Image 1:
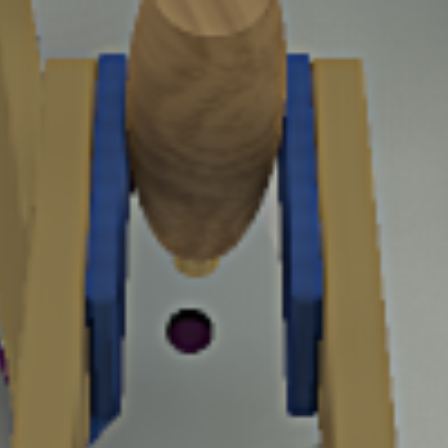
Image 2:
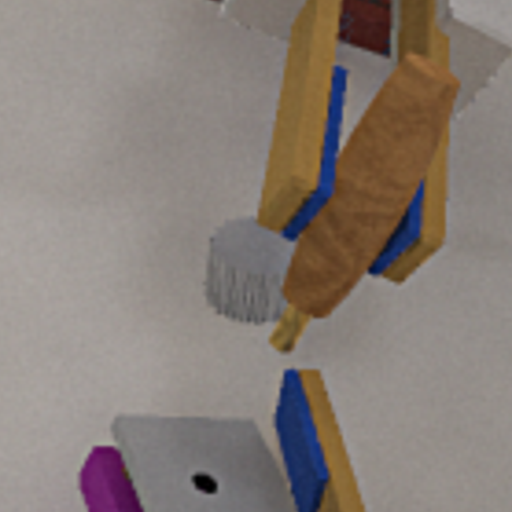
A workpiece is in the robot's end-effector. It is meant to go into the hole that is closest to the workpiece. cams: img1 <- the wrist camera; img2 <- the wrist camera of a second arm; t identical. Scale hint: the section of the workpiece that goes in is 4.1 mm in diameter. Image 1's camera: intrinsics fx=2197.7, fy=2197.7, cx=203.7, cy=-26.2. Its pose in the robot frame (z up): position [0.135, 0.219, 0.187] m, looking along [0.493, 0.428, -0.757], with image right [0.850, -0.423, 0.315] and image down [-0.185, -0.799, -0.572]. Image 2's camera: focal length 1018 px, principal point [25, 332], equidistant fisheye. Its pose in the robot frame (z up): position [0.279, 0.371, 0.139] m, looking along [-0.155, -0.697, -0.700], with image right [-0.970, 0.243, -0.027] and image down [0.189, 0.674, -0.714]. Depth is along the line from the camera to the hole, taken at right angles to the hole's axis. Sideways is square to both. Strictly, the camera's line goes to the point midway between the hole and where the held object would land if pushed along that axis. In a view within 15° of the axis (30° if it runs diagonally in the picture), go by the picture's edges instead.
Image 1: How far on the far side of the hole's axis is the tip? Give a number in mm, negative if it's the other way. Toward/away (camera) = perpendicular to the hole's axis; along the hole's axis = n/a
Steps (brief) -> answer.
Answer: Image 1: tip at [196, 255], hole at [189, 330]
Image 2: tip at [280, 344], hole at [205, 483]
Let g be the gap along the axis, d the offset away from image 1's camera, and s the offset to the right in image 1
s ≈ 0.7 mm
In image 1 it looks 6.2 mm out along the axis: 0.33 g + 0.95 d = 6.2
In image 2 it looks 23.3 mm out along the axis: 0.77 g - 0.6 d - 0.23 s = 23.3
Solving: g = 28.0 mm, d = -3.2 mm
Answer: -3.2
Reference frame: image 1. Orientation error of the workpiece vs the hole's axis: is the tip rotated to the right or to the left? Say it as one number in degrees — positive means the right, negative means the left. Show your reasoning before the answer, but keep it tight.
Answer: Tip at [196, 255]
30 mm back along its center line: [205, 99]
If it were straight, that would be at [194, 104]
The difference has a component of 10.8 px to the right
At about 14.0 px/mm, that's 10.8 / 14.0 = 0.8 mm
Its back end leans asin(0.8 / 30) = 2° that way, so its tip points to the left
Answer: -2
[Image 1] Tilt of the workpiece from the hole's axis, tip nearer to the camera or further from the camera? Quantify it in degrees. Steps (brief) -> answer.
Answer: Tip at [196, 255]
30 mm back along its center line: [205, 99]
If it were straight, that would be at [194, 104]
The difference has a component of 4.9 px further from the camera
At about 12.73 px/mm, that's 4.9 / 12.73 = 0.4 mm
Its back end leans asin(0.4 / 30) = 1° that way, so its tip points nearer to the camera
Answer: nearer, 1°
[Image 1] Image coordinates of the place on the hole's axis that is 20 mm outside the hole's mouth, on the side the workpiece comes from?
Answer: [188, 255]
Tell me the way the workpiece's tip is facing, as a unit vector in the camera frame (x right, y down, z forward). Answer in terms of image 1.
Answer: [-0.03, 0.48, 0.87]
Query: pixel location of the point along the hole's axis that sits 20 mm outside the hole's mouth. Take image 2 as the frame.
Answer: [260, 397]
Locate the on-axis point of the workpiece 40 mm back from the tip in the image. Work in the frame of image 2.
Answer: [407, 117]
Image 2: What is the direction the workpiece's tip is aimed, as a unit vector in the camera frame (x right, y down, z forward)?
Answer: [-0.29, 0.74, 0.61]
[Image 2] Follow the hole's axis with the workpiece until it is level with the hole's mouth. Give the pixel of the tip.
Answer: [201, 468]
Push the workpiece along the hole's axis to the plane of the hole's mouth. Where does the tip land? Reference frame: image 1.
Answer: [197, 362]
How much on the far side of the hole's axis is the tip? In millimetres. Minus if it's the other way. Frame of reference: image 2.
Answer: 2.7
